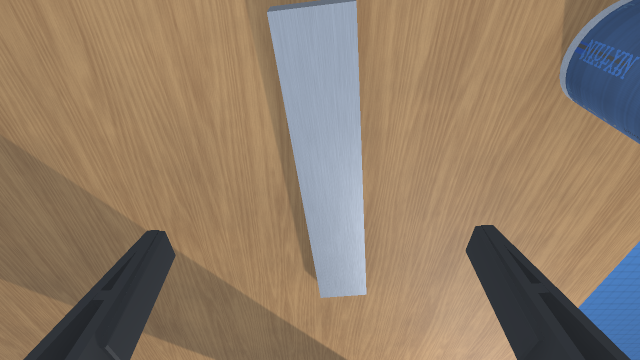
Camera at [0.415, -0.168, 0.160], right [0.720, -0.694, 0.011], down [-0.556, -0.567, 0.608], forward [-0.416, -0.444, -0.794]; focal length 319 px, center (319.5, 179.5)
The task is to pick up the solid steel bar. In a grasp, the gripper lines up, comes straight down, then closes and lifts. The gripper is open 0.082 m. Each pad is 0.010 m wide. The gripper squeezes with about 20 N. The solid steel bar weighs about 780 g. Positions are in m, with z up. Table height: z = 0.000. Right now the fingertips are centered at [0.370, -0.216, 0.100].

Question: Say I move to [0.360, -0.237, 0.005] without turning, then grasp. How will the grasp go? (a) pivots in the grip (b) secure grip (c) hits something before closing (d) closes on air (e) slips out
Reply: a

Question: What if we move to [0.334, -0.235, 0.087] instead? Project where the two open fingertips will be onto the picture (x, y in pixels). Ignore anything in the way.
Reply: [179, 284] and [394, 280]

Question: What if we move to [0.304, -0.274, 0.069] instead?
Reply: [226, 310] and [384, 308]

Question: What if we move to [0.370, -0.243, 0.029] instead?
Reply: [273, 158] and [440, 155]

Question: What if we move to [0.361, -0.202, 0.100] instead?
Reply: [105, 232] and [413, 227]

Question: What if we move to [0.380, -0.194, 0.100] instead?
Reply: [108, 174] and [464, 168]

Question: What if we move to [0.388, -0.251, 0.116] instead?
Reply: [309, 319] and [621, 314]

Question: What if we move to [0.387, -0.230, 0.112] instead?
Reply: [243, 273] and [579, 268]

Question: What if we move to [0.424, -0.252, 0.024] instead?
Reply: [371, 92] and [555, 89]
